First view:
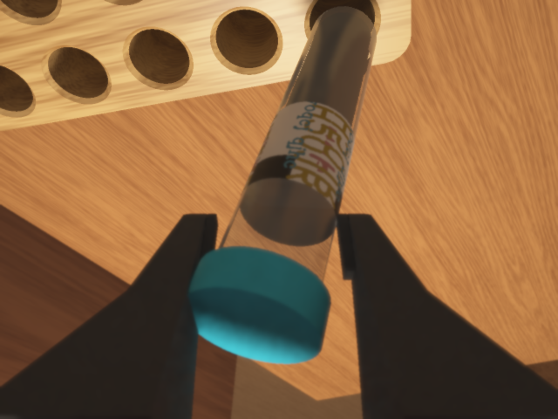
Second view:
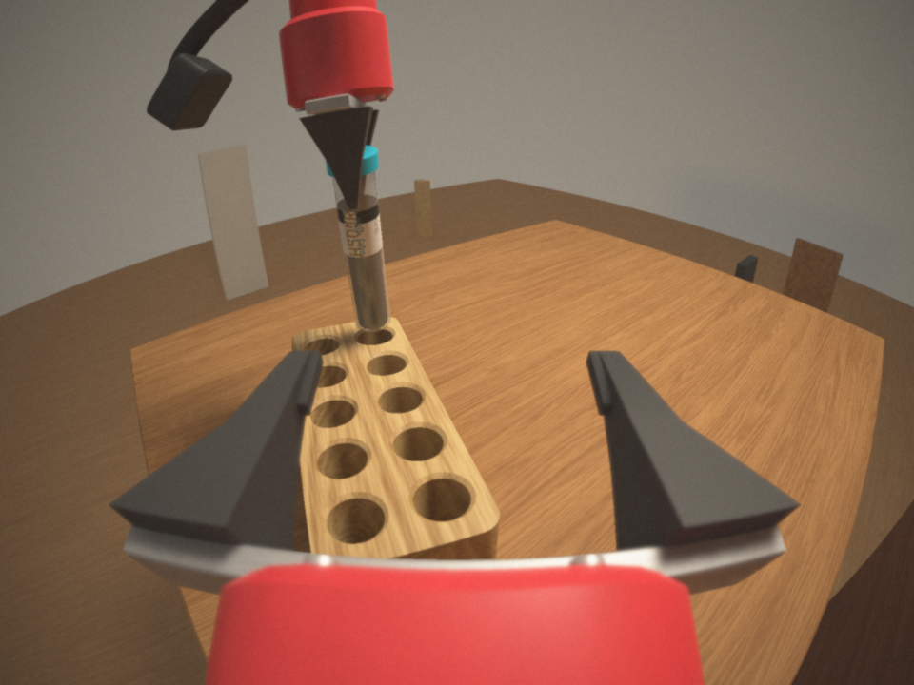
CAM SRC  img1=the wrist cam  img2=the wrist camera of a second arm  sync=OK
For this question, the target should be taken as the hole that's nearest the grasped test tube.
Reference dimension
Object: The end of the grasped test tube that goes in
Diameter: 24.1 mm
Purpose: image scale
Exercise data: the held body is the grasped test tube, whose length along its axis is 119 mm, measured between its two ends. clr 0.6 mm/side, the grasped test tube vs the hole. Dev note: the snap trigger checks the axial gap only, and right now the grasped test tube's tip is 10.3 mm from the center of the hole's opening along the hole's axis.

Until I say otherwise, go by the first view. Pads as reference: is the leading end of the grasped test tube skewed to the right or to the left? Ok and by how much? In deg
Right, 15°
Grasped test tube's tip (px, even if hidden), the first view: (343, 37)
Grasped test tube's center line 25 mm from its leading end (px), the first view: (332, 73)
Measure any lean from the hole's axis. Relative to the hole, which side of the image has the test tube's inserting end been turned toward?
Right
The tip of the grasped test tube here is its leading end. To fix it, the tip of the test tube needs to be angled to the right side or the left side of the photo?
It needs to be angled to the left side.
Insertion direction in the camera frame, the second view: [0.02, 0.87, 0.50]
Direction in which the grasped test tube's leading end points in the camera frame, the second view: [0.00, 0.74, 0.67]
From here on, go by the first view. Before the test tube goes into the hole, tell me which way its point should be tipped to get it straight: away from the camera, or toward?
Toward
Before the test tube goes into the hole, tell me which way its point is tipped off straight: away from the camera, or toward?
Away
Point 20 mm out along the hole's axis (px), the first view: (345, 51)
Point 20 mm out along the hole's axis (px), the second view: (371, 309)
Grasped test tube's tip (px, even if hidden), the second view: (373, 321)
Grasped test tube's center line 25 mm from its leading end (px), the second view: (369, 292)
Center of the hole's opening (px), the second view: (374, 334)
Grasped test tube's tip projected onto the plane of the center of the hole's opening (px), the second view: (375, 334)
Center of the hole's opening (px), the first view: (342, 23)
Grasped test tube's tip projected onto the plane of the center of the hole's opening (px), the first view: (342, 24)
